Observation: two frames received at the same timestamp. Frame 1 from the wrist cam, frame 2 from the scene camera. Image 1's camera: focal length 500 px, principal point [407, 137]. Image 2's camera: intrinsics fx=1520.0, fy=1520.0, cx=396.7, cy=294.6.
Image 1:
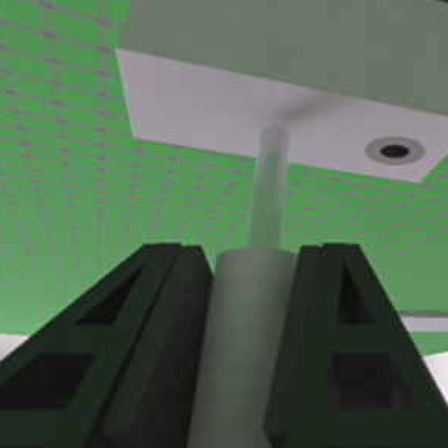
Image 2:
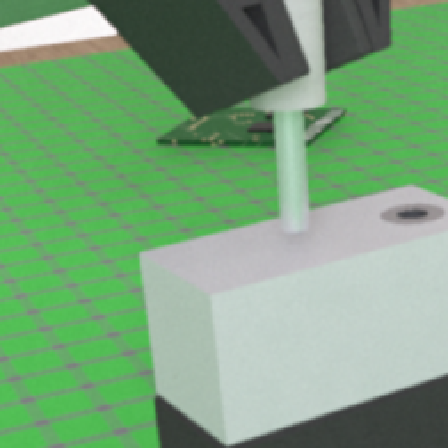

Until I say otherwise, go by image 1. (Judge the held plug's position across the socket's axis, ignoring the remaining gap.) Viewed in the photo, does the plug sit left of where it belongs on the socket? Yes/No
Yes

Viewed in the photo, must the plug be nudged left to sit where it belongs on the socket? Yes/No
No

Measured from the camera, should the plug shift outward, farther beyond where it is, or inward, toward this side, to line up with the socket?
Outward

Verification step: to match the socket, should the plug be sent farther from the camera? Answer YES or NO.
YES

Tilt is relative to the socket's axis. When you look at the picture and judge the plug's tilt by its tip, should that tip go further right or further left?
The tip should go further right.

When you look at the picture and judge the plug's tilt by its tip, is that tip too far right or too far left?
The tip is too far left.

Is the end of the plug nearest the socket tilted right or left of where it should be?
left
